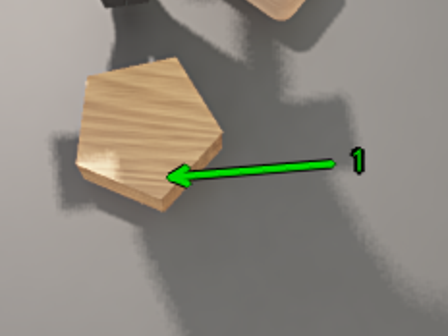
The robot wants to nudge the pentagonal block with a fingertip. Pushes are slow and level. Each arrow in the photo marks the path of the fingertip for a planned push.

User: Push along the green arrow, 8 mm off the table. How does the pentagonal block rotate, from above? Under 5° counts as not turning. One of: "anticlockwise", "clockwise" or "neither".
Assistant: clockwise
